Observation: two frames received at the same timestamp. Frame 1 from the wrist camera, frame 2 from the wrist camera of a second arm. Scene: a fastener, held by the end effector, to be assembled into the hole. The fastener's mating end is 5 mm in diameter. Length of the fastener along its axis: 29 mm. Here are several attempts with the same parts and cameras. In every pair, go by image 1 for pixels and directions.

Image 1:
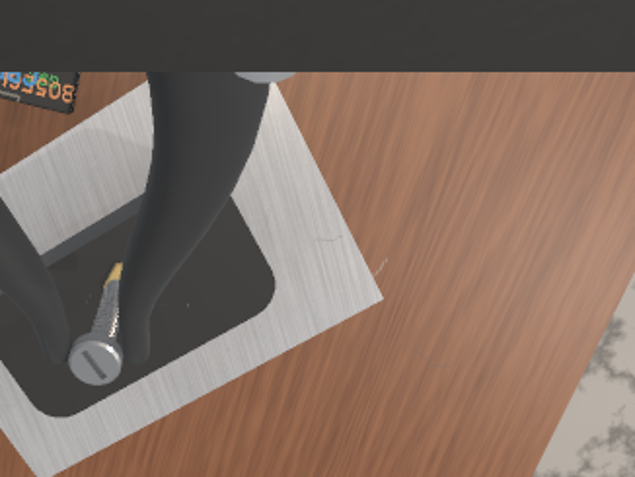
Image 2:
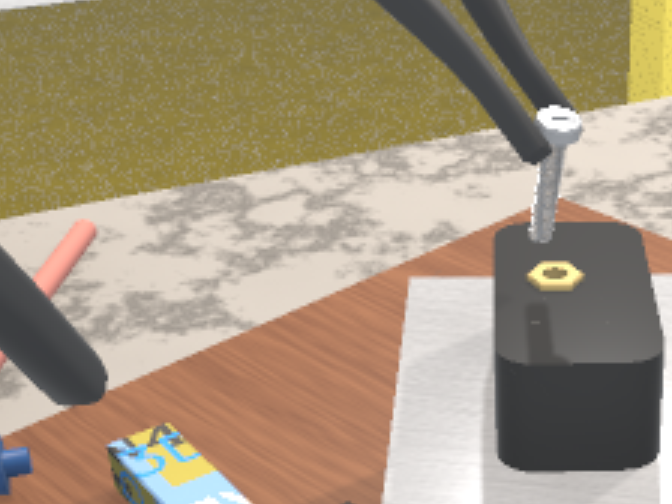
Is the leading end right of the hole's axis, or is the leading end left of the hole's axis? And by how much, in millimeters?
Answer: 3 mm left

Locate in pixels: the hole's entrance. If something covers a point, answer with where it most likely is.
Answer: (130, 287)

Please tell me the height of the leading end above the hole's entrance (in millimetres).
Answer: 9

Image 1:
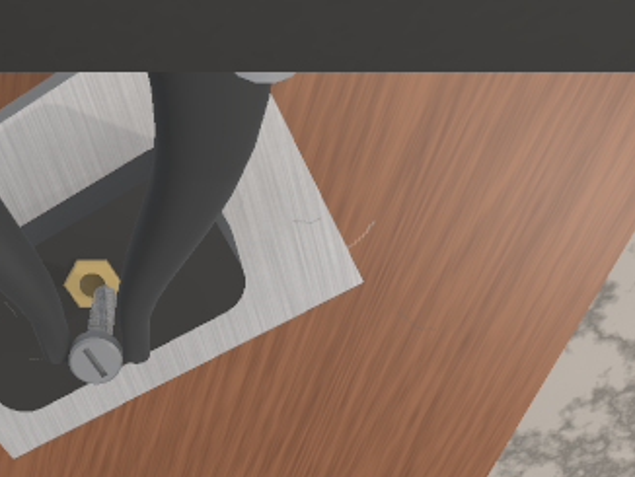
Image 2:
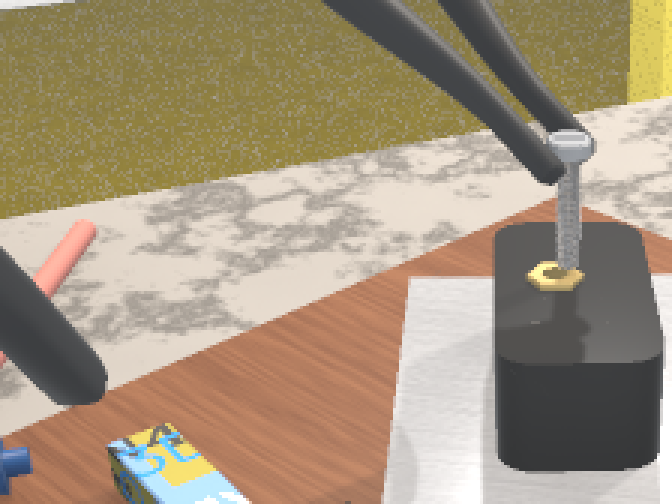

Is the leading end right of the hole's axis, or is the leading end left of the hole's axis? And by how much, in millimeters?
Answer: 3 mm right

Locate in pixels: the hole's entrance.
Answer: (92, 285)

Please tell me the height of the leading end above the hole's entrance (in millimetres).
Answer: 1
